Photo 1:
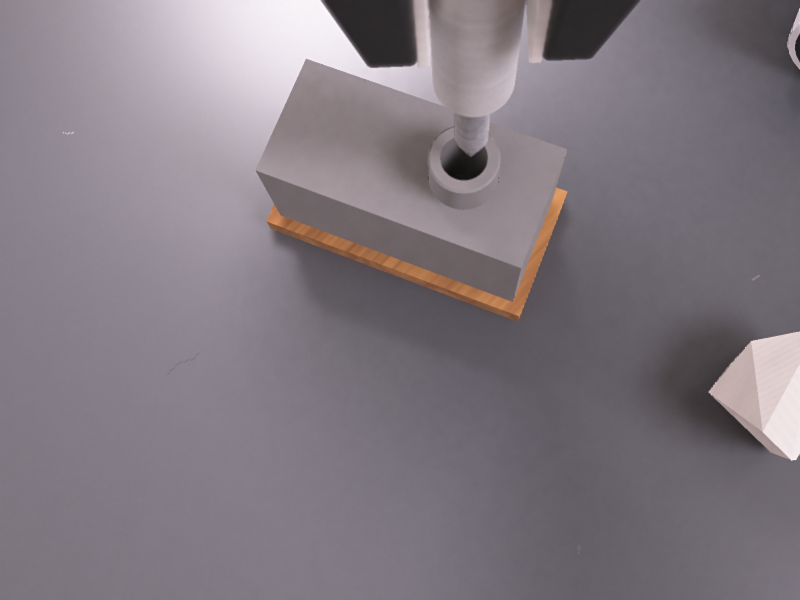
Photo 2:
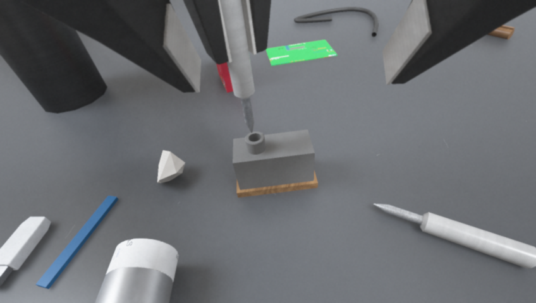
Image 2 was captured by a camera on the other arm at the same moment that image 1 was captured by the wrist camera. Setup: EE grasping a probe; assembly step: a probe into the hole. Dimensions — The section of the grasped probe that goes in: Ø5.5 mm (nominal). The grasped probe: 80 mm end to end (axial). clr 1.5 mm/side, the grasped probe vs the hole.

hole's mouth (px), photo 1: [464, 157]
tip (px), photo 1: [470, 154]
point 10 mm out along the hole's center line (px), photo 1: [464, 136]
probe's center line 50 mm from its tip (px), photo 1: [476, 6]
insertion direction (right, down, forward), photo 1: [0.06, 0.23, 0.97]
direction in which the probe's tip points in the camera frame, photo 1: [0.06, 0.23, 0.97]
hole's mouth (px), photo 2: [254, 137]
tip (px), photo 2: [251, 132]
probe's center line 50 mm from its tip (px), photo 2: [238, 57]
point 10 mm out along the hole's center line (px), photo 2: [252, 125]
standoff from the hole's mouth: 3.9 mm
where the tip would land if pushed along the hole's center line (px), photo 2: [252, 137]
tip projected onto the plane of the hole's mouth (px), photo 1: [470, 162]
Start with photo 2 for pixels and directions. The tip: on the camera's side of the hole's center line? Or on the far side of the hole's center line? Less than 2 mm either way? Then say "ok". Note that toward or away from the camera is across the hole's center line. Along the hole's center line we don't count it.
ok
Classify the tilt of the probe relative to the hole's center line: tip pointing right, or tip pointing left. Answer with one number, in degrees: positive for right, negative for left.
0
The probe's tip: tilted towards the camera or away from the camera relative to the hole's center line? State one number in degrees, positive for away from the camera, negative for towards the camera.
0
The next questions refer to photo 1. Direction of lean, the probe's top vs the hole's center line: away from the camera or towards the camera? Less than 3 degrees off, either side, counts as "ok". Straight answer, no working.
ok
